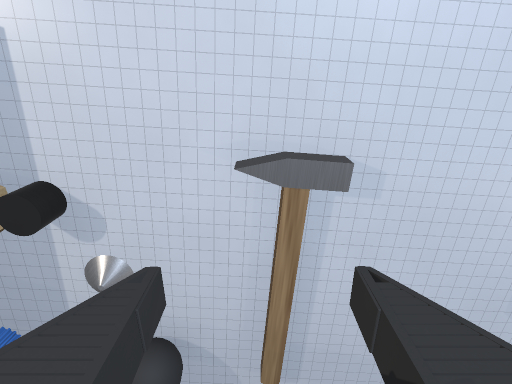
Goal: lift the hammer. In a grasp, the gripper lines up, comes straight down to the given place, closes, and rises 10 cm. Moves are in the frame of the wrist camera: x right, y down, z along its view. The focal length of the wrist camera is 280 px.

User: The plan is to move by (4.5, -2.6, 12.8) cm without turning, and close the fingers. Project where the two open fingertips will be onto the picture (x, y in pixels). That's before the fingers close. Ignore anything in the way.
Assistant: (268, 203) and (353, 203)

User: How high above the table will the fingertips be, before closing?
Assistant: 3.2 cm

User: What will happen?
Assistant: The fingers miss it, and close on air.
